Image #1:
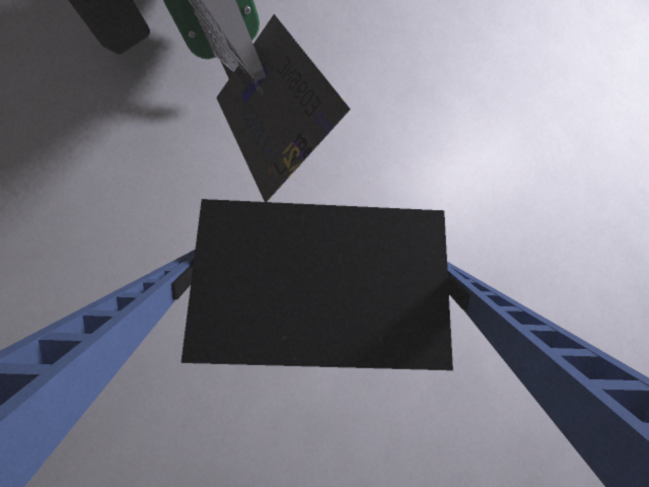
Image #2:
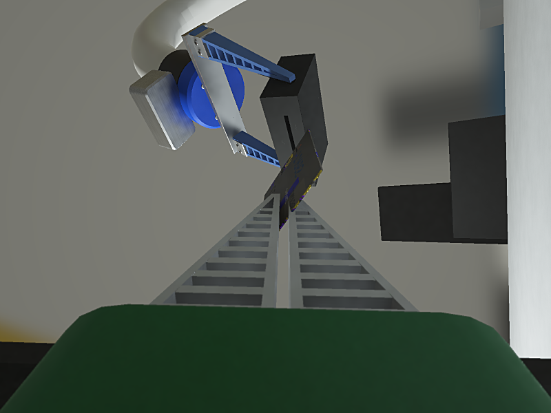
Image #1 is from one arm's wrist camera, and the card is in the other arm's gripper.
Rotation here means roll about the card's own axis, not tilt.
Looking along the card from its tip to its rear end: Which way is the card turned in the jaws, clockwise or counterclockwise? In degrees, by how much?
32° counterclockwise
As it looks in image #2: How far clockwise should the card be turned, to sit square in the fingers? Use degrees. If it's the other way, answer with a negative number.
-32
